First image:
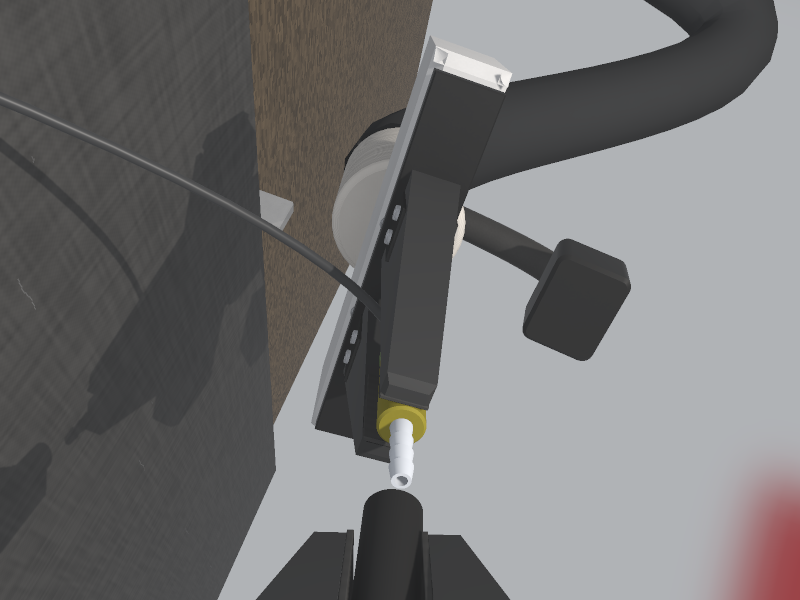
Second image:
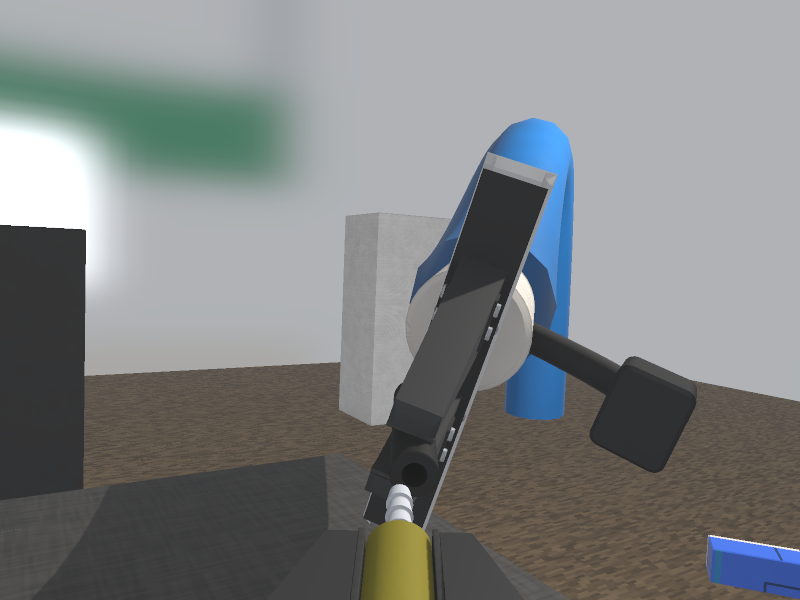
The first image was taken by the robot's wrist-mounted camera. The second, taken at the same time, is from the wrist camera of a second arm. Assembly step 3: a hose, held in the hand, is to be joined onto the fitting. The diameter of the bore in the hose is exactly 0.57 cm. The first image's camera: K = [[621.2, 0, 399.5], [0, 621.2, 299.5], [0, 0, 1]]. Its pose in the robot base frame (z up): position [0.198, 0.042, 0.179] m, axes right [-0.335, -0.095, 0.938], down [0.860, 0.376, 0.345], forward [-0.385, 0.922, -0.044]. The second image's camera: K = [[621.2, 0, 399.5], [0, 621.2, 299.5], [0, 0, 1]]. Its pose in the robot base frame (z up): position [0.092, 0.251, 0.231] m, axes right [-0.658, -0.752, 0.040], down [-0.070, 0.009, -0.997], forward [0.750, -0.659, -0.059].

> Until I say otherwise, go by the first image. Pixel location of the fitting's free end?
[401, 481]
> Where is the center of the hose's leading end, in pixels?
[393, 510]
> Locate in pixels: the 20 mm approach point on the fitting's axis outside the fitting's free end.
[401, 564]
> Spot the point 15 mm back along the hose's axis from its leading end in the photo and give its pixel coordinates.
[387, 580]
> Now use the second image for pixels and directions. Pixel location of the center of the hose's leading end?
[414, 475]
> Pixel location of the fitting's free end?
[399, 493]
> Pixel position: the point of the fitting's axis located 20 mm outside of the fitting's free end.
[400, 445]
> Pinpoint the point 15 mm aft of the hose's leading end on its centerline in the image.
[413, 445]
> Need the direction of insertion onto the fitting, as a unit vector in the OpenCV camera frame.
[-0.01, 0.25, -0.97]
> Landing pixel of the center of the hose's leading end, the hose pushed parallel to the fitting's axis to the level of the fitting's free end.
[415, 505]
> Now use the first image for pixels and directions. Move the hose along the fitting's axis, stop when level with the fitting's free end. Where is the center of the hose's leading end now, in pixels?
[394, 466]
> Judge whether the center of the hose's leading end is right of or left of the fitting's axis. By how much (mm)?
Left, 1.5 mm
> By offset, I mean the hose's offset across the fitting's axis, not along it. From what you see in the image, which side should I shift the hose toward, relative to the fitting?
The right
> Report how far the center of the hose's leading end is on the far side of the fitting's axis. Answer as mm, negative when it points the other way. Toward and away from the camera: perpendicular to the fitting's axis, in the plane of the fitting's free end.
-3.7
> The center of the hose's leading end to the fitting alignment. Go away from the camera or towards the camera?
Away
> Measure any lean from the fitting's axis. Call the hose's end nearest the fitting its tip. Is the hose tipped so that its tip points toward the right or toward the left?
Its tip points toward the right.
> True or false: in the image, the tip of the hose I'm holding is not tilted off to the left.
True
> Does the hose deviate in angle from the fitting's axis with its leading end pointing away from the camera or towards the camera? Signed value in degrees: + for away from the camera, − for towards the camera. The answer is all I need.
+1
